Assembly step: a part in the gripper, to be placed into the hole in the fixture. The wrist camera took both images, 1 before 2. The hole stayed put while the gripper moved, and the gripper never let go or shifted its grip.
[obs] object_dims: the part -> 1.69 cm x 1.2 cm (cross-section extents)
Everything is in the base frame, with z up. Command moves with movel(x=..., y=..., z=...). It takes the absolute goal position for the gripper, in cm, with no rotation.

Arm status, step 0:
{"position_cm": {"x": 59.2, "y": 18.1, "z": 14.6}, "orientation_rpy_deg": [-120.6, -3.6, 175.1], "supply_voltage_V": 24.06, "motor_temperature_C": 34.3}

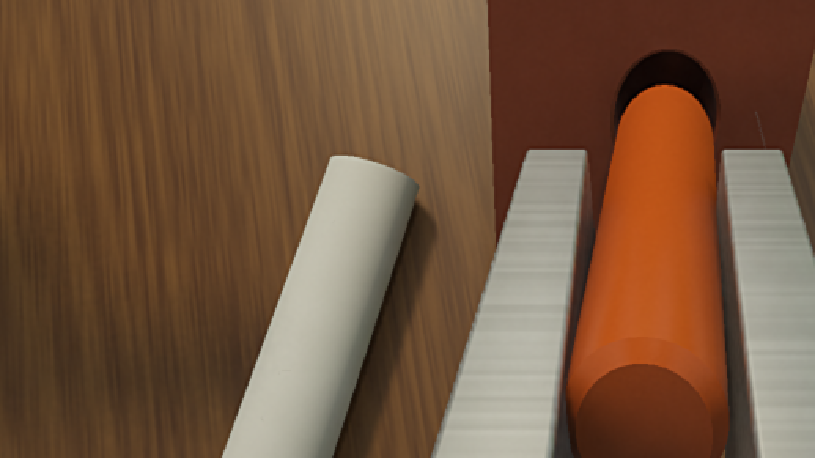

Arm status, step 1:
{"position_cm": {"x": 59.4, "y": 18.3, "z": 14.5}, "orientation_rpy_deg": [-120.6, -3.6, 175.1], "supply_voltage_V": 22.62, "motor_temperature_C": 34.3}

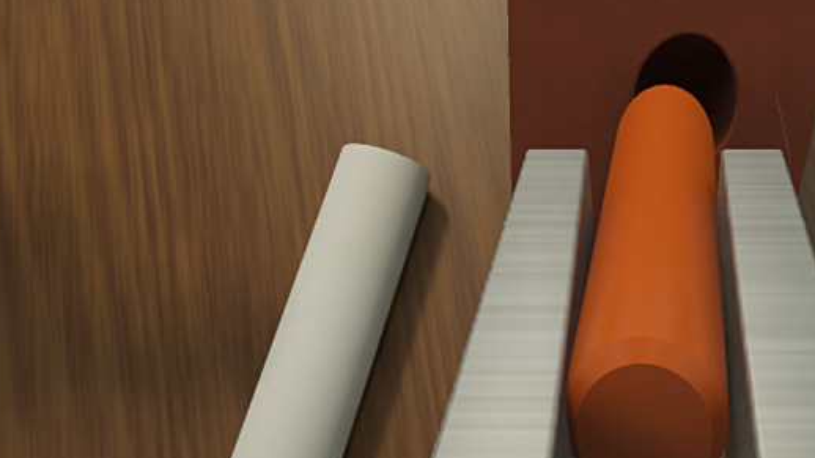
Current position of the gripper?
{"x": 59.4, "y": 18.3, "z": 14.5}

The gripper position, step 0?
{"x": 59.2, "y": 18.1, "z": 14.6}
